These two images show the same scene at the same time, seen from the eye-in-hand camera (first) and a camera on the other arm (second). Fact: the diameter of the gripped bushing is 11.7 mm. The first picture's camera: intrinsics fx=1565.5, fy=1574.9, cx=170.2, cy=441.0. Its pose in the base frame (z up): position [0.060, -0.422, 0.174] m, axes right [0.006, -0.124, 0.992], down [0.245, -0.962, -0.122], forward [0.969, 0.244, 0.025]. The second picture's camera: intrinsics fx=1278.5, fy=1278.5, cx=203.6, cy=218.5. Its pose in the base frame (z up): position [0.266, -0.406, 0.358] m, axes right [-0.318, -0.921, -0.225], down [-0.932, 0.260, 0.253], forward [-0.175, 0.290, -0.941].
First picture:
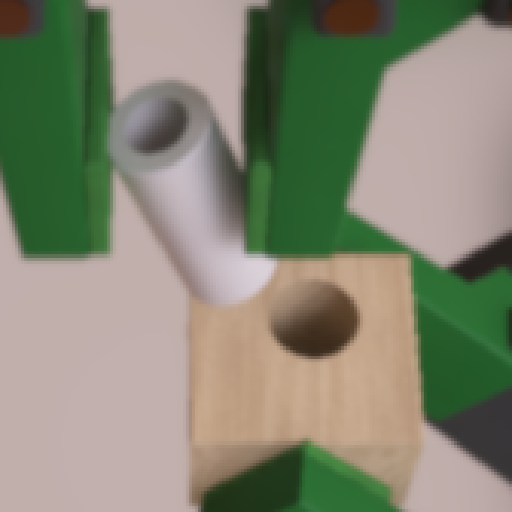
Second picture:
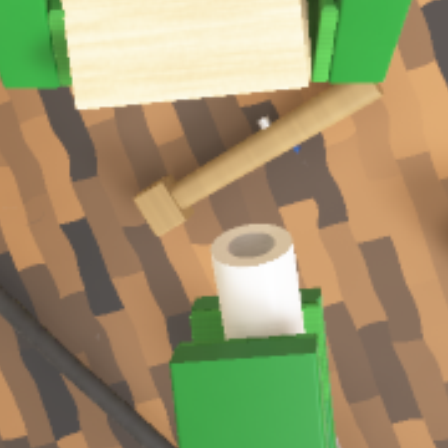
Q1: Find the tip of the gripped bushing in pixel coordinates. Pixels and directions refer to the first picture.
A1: [228, 261]
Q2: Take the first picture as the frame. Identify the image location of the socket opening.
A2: [313, 318]
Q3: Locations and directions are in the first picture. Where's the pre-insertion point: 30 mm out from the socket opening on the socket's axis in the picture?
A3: [333, 181]
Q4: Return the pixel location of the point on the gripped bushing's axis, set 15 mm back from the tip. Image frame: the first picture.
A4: [189, 188]
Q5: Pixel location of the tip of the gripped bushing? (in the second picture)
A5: [251, 244]
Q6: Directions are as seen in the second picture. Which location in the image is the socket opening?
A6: [171, 89]
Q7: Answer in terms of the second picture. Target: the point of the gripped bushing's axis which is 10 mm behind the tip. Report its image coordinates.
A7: [260, 303]
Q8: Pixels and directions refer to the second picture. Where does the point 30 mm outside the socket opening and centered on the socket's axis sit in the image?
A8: [197, 311]
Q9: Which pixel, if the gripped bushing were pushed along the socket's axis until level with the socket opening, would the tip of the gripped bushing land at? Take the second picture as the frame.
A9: [233, 73]
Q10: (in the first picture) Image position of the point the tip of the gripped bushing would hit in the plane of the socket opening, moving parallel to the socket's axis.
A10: [222, 365]
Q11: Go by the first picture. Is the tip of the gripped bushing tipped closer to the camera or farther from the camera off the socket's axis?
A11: Farther
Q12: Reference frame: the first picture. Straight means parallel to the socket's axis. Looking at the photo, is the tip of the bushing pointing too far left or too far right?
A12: It's pointing too far right.
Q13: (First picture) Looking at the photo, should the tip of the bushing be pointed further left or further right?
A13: It should be pointed further left.
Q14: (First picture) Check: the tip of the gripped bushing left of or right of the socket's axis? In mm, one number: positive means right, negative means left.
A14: -11.0
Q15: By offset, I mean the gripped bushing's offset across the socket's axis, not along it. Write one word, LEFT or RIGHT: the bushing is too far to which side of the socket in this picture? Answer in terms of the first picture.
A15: LEFT
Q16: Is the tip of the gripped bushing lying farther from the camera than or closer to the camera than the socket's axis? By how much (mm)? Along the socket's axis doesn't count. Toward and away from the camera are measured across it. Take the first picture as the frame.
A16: 8.3 mm closer
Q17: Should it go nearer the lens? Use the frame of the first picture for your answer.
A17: No
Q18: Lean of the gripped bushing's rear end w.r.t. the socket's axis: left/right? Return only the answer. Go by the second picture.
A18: Right
